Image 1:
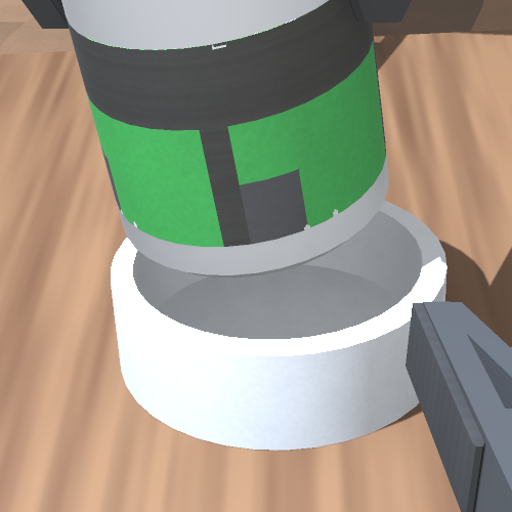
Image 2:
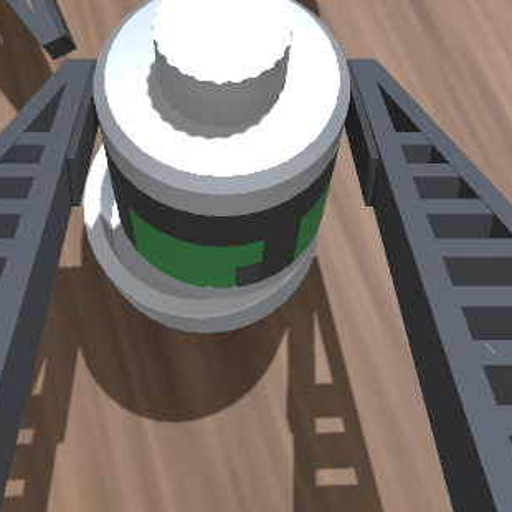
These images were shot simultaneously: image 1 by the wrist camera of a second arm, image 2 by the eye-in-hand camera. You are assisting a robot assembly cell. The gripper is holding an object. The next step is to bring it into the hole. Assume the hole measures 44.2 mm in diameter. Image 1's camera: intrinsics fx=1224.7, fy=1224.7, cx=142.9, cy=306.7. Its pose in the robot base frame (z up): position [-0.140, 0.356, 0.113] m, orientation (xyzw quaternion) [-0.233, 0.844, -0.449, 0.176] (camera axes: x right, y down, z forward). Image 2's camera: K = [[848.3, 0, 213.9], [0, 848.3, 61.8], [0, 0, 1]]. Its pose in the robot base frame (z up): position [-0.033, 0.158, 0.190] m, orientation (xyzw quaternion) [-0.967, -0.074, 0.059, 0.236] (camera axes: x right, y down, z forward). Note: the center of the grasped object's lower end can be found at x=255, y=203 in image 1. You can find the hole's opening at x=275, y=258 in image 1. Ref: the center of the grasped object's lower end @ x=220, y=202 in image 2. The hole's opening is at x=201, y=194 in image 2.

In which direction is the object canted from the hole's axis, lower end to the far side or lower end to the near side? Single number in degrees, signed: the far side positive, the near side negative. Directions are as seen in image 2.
-6

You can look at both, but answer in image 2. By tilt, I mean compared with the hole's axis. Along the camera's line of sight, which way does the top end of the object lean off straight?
Away from the camera

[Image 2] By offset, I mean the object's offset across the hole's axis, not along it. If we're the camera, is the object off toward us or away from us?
toward us

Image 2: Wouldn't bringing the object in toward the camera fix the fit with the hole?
No

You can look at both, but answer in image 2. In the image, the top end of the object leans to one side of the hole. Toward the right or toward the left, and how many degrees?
Toward the right, 6°

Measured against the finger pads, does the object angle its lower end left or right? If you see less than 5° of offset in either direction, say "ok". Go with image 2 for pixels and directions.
ok
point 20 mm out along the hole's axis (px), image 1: x=271, y=140
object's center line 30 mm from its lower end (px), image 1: x=221, y=27
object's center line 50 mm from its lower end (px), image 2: x=222, y=60
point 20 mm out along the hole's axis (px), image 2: x=191, y=161
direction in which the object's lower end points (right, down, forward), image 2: [0.00, 0.58, 0.82]
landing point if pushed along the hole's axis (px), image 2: x=222, y=213
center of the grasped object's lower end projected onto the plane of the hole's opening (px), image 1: x=256, y=242
